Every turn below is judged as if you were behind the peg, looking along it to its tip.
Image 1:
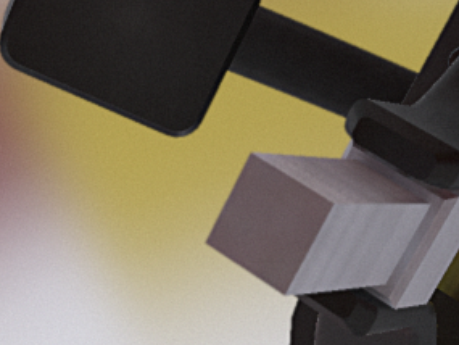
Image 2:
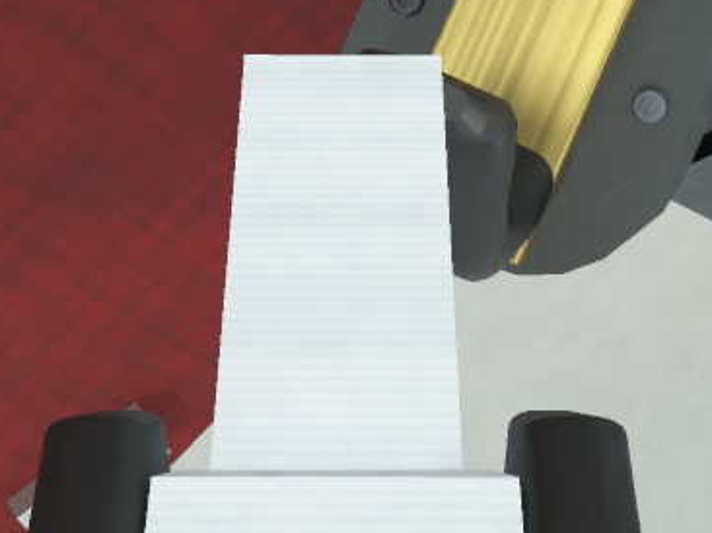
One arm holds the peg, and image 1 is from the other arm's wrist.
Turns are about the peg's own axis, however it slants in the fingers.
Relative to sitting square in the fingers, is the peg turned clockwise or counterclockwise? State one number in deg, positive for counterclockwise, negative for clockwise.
0
